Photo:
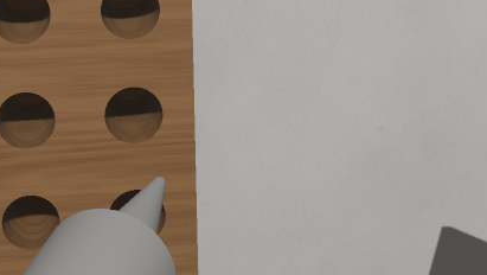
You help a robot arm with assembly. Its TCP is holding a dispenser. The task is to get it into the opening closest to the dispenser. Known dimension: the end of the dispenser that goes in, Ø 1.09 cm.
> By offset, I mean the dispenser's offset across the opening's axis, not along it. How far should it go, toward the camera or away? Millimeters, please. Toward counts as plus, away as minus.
-2.1 mm
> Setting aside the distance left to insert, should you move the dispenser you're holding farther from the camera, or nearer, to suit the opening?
Farther
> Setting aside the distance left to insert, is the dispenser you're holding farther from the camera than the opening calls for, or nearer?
Nearer
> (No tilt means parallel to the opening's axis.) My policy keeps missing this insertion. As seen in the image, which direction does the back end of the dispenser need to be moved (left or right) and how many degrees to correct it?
Right, 18 degrees
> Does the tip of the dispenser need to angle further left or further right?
Further left
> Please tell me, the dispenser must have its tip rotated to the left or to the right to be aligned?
To the left.
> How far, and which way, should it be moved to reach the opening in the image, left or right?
2.1 mm left
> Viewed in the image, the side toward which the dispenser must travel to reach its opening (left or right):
Left
